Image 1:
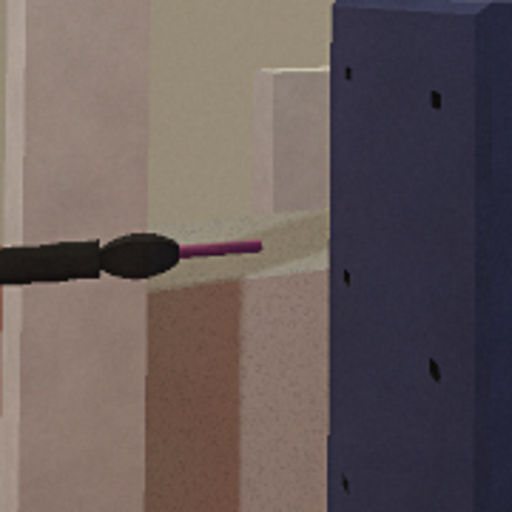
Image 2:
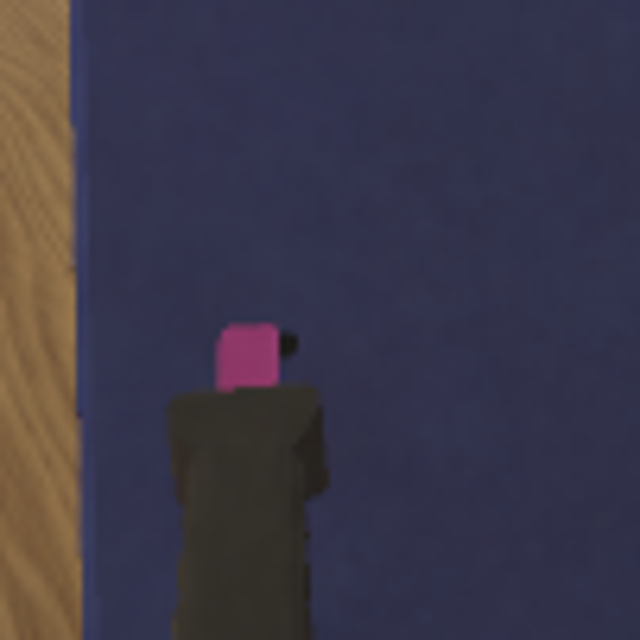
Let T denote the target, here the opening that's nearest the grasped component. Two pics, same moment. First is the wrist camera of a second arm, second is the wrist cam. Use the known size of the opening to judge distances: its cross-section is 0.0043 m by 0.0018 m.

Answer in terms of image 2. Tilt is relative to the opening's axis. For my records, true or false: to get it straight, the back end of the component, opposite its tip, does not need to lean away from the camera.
True
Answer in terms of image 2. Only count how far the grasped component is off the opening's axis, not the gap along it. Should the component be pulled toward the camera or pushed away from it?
pushed
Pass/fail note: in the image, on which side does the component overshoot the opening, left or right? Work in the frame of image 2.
Left
